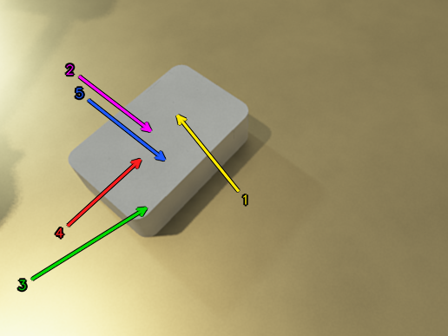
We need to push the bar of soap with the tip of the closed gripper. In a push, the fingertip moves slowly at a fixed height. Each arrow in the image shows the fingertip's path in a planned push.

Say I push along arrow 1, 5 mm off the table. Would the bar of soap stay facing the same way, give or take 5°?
No.
